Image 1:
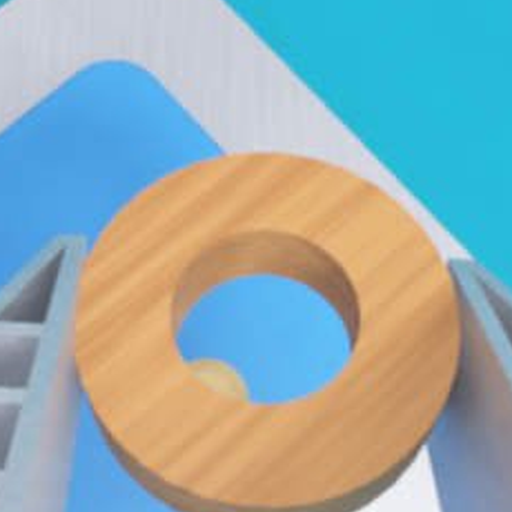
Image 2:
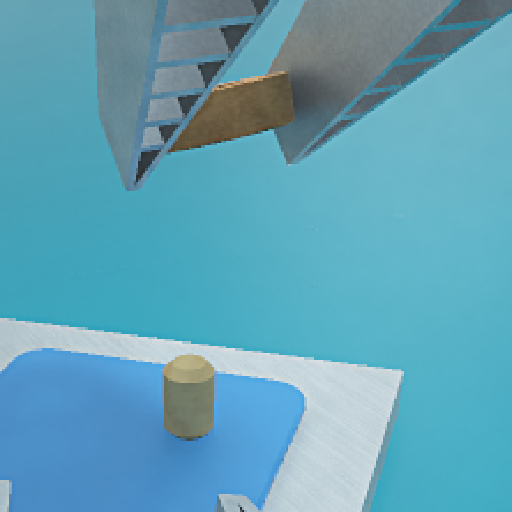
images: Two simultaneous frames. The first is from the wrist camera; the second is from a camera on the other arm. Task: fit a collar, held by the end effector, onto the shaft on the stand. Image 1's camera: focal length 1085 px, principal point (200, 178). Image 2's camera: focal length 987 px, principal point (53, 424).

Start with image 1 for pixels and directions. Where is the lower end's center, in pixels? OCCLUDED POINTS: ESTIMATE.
(262, 353)
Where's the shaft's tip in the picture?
(207, 399)
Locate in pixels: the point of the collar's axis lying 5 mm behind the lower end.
(264, 330)
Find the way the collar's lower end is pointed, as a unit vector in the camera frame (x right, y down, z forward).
[0.03, 0.53, 0.85]
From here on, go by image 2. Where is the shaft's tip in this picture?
(189, 362)
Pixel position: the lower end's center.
(208, 138)
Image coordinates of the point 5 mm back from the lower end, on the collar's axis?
(203, 111)
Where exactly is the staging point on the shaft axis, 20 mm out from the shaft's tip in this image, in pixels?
(189, 273)
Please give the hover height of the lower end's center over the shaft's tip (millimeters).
46
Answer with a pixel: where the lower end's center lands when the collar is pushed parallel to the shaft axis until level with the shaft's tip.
(205, 358)
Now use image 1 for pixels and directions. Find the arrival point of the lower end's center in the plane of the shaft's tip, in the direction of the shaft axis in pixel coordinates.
(236, 402)
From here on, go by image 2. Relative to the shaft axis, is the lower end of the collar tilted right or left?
right
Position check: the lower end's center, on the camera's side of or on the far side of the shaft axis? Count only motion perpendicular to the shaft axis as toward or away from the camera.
far side
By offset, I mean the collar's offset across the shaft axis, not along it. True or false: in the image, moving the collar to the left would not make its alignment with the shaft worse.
True
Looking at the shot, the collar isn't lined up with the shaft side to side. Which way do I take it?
Left
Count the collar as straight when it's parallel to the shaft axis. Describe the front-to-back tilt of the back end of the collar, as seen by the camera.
Leaning away from the camera
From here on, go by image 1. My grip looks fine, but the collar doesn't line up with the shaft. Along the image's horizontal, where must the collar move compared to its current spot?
To the left of it.
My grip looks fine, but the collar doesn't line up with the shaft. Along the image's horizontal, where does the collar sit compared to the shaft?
To the right of it.
